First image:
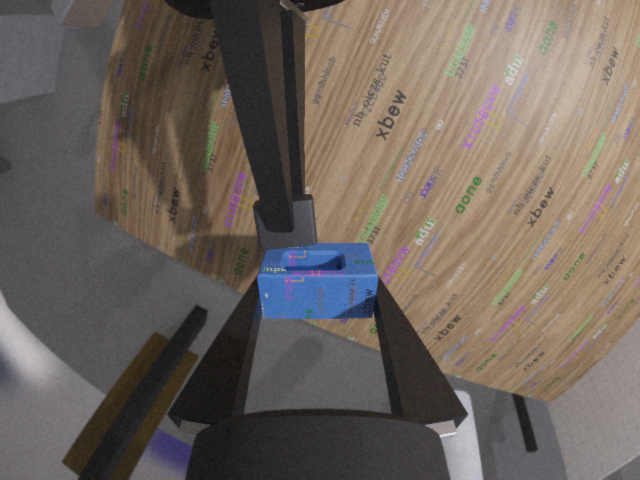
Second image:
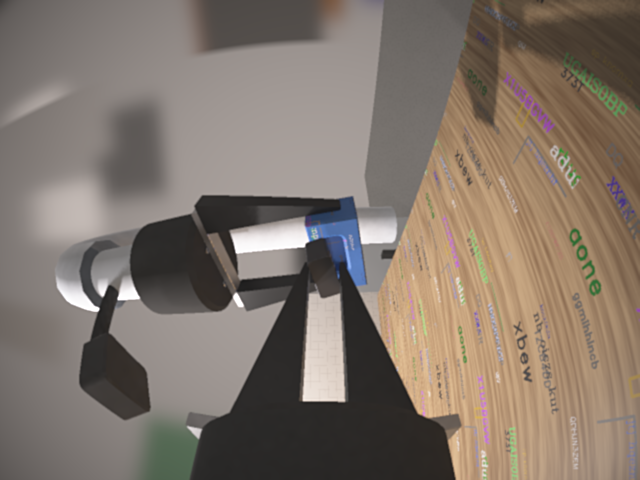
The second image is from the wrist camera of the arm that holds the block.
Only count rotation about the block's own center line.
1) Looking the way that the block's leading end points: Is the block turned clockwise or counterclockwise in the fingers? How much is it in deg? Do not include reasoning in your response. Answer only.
counterclockwise, 16°
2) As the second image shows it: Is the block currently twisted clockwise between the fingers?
no
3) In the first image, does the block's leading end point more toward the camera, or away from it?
away
